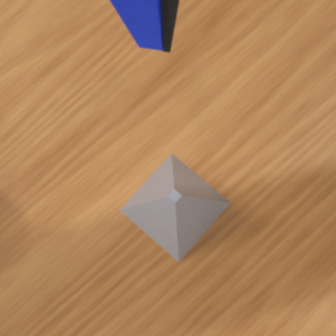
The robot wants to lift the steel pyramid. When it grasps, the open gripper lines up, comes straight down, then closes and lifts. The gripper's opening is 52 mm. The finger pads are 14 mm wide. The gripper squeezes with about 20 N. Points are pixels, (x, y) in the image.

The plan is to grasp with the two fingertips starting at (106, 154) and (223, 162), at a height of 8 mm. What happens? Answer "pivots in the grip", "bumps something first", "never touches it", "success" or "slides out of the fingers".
slides out of the fingers
